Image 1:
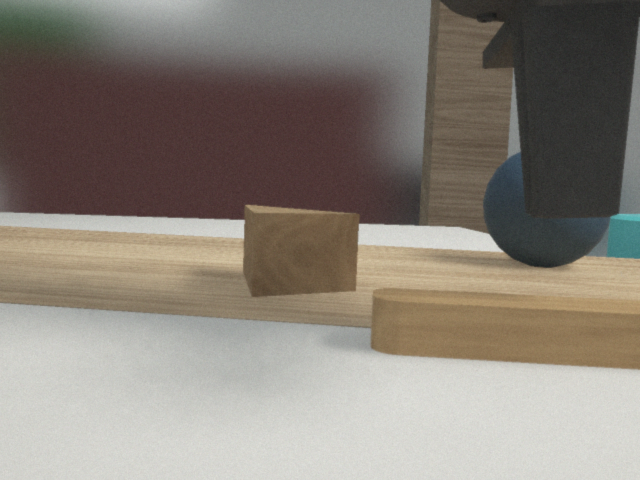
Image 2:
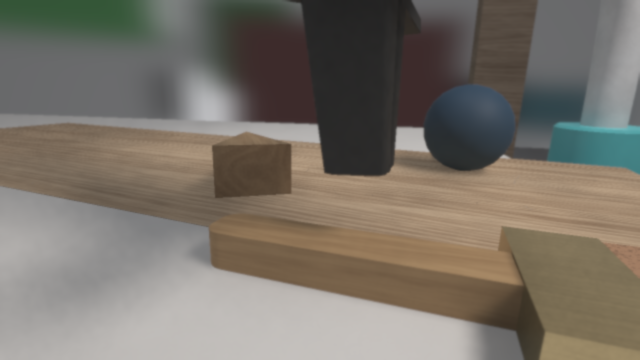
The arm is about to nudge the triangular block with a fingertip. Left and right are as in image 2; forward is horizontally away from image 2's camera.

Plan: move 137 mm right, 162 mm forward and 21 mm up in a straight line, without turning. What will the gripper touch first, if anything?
The ball
